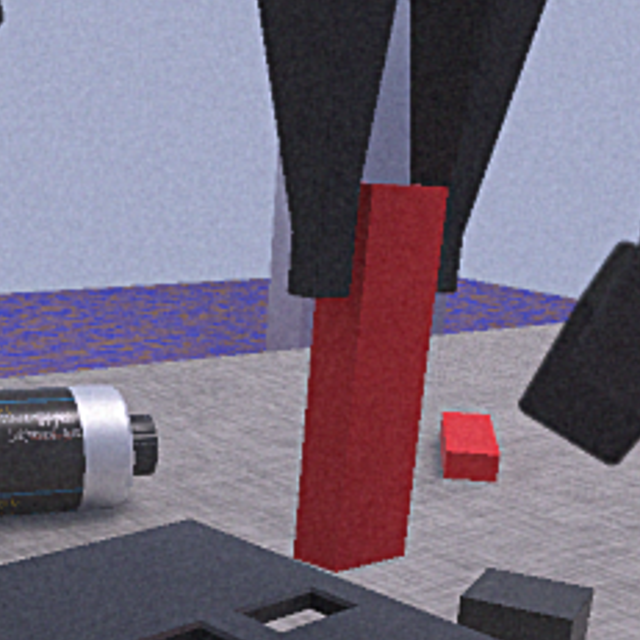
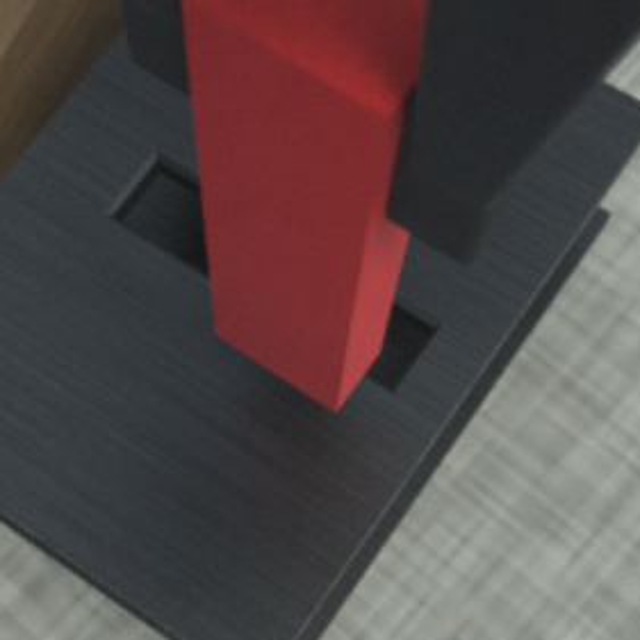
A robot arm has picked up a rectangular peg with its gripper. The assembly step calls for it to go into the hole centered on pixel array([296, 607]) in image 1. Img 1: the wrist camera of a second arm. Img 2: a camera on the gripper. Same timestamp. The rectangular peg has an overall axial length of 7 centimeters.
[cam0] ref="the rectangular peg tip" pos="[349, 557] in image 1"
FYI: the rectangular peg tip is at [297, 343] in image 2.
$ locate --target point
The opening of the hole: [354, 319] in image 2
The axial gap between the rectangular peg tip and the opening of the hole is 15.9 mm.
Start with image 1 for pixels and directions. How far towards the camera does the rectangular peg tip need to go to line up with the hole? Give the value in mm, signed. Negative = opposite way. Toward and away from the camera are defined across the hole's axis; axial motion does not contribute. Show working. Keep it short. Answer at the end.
Image 1: lower end at [349, 557], hole at [296, 607]
Image 2: lower end at [297, 343], hole at [354, 319]
Let g be the gap along the axis, d the offset away from image 1's camera, and s the offset to the right in image 1
s ≈ 9.9 mm
In image 1 it looks 10.9 mm out along the axis: 0.93 g + 0.37 d - 0.01 s = 10.9
In image 2 it looks -7.9 mm across the axis (right is positive): 0.98 d + 0.18 s = -7.9
Solving: g = 15.8 mm, d = -9.9 mm
=> -9.9
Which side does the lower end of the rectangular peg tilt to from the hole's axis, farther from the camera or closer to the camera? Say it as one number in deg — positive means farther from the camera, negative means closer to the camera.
-3
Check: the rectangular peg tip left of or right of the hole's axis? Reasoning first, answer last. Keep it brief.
Lower end at [349, 557], hole at [296, 607]
Gap along the axis ≈ 15.9 mm
Pushed straight in, it lands at [342, 629]
Its miss has a component of 47.1 px right
Scale that way ≈ 4.78 px/mm
Offset = 47.1 / 4.78 = 9.9 mm
=> right
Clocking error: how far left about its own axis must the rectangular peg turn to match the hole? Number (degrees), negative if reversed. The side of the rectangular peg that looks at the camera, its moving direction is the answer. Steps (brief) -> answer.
Across its lower end, its midline runs from [328, 549] to [370, 564]
Matched to the hole, that would run from [328, 549] to [370, 564]
So it's rolled about 0°
=> 0
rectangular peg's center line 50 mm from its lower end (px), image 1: [375, 300]
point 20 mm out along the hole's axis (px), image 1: [303, 518]
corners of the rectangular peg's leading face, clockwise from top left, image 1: [292, 558], [362, 542], [404, 555], [335, 573]
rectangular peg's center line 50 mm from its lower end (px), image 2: [311, 145]
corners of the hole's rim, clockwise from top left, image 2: [319, 254], [434, 324], [390, 385], [275, 314]
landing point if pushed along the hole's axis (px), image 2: [300, 384]
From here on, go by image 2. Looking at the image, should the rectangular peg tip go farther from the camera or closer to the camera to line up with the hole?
farther
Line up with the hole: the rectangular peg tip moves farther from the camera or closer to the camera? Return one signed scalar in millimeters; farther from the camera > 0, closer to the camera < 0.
11.0
